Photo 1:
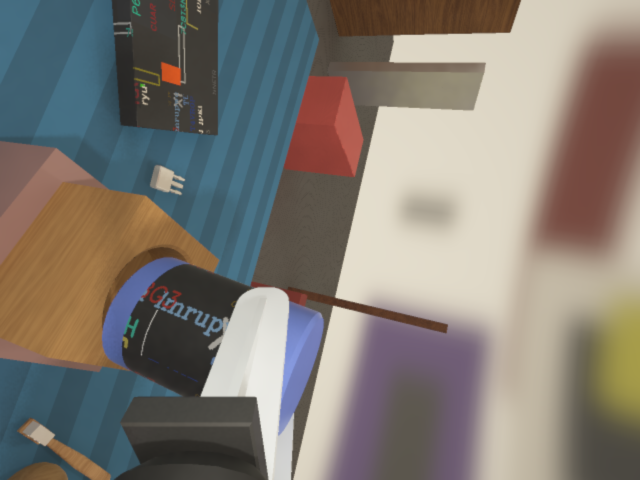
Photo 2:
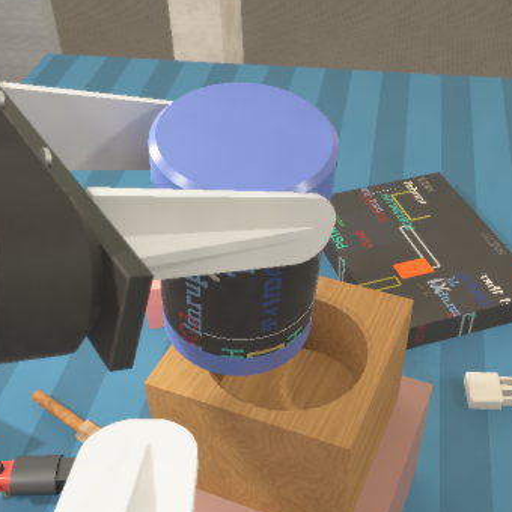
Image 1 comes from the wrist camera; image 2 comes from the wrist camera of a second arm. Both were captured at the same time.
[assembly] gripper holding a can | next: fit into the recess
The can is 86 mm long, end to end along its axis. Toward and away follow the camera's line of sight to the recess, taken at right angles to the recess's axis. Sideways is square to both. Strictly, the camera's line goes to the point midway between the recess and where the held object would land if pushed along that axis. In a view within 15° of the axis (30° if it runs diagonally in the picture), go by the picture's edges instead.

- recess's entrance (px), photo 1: (157, 301)
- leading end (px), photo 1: (149, 308)
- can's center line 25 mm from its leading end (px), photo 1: (189, 325)
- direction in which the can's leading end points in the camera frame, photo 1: [-0.93, -0.30, 0.23]
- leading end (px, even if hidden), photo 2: (237, 318)
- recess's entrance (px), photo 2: (288, 345)
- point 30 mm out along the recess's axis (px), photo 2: (288, 289)
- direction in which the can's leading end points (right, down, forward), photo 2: [-0.06, 0.62, 0.79]
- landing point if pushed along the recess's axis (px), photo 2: (239, 343)
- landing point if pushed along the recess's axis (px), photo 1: (128, 302)
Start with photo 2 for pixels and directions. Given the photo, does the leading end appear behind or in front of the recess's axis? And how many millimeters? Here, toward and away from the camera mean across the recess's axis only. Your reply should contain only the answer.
2.0 mm behind
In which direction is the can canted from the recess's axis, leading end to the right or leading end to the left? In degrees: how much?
4 degrees left
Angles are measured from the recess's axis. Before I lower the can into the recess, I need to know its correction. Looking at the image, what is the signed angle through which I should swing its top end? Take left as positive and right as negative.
4°
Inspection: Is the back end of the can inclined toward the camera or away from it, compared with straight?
The back end is inclined 7° toward the camera.
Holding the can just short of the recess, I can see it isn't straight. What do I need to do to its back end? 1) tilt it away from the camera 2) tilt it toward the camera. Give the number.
1
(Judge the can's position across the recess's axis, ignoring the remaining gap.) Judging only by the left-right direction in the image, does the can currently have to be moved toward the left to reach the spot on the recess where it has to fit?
No
